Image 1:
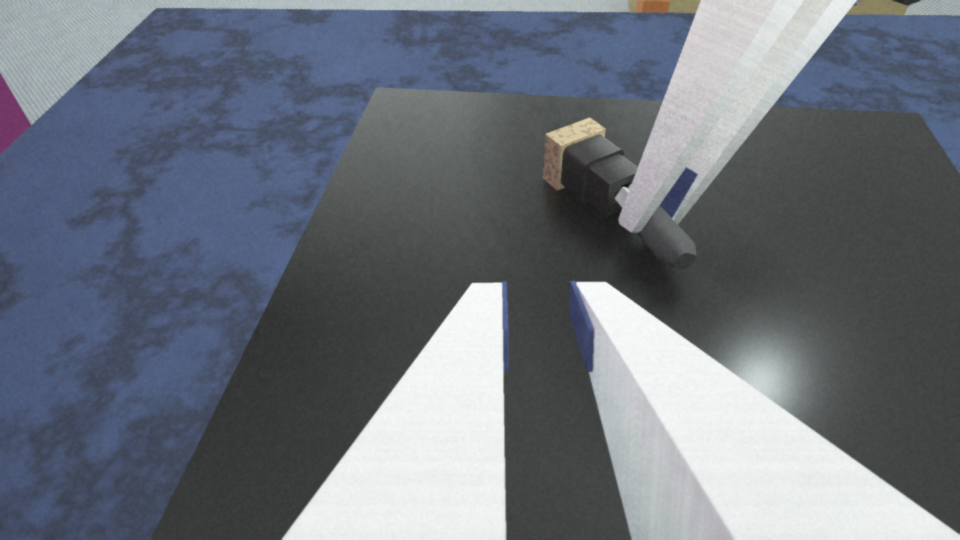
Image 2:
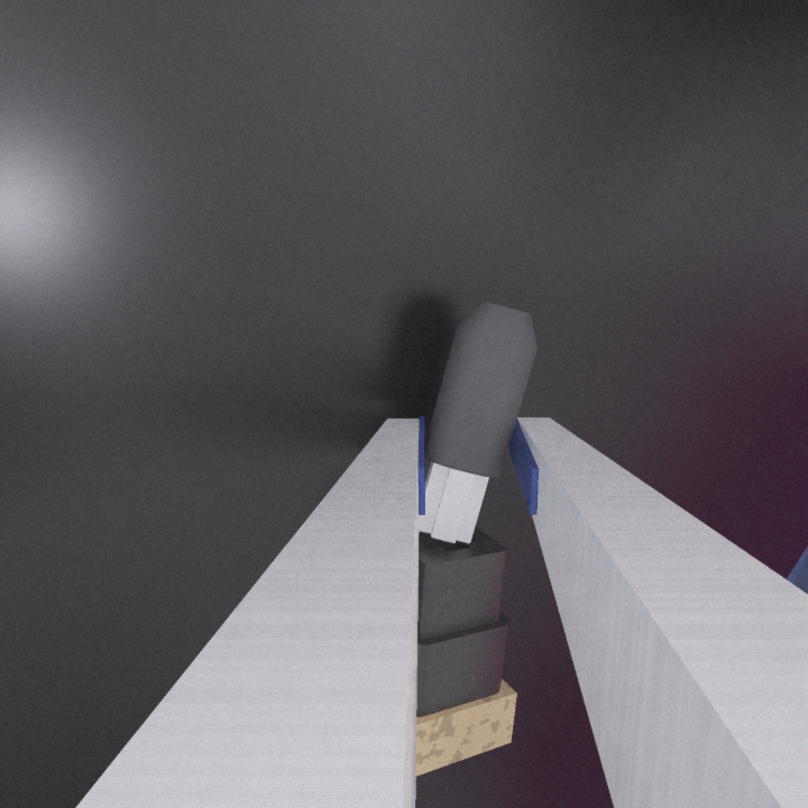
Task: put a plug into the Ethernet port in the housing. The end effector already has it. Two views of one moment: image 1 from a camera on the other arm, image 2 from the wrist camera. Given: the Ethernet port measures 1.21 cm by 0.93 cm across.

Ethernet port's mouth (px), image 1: (624, 193)
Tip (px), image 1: (627, 195)
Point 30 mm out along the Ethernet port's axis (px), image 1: (669, 229)
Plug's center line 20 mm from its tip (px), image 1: (649, 220)
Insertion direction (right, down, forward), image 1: [-0.52, -0.59, 0.62]
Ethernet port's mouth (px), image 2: (444, 538)
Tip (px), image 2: (441, 532)
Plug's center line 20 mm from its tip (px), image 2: (467, 441)
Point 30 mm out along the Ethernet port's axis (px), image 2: (456, 399)
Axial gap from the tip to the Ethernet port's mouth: 1.4 mm
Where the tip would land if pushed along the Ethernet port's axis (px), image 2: (441, 538)
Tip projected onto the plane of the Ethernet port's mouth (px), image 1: (625, 193)
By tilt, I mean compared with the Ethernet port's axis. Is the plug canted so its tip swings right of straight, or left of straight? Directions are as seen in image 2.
Left
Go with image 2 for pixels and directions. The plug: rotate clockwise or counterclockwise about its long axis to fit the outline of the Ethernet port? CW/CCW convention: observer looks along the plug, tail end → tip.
Counterclockwise
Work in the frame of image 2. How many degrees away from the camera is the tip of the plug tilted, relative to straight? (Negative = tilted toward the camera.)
-6°
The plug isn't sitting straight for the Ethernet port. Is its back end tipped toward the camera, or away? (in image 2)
Away
